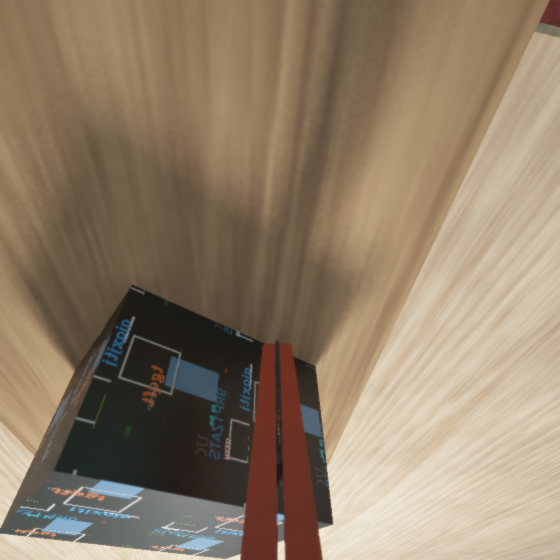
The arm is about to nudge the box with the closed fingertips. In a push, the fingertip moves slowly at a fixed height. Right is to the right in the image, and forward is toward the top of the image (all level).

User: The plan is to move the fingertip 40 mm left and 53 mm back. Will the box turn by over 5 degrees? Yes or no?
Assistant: No

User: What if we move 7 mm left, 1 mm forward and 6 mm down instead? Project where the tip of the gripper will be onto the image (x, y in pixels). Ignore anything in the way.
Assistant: (257, 340)

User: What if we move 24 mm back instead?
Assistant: (277, 389)
